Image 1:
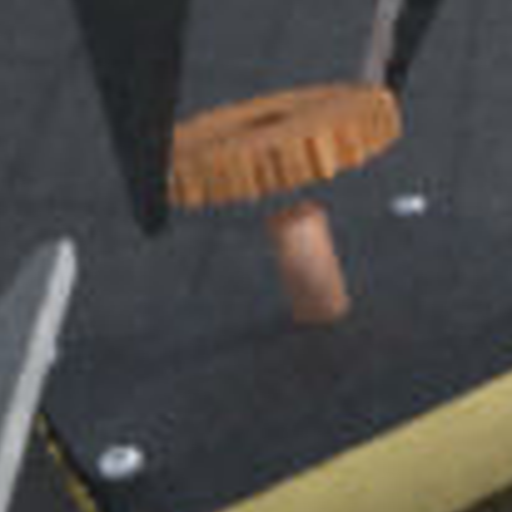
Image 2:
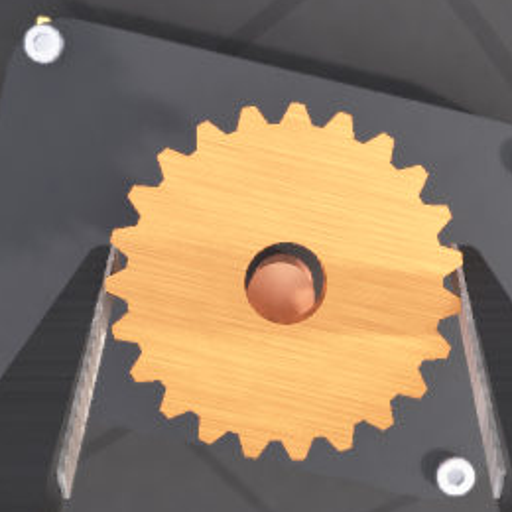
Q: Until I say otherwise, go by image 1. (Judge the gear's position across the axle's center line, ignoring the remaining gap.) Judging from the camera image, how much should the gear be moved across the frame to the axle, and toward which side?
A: 1.3 mm toward the right
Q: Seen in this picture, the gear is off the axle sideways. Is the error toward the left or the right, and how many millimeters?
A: Toward the left, 1.3 mm
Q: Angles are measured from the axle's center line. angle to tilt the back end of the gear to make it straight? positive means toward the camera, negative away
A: +1.9°
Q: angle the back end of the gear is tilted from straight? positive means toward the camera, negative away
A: -1.9°
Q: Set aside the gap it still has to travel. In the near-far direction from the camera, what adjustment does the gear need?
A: Move it nearer the camera.
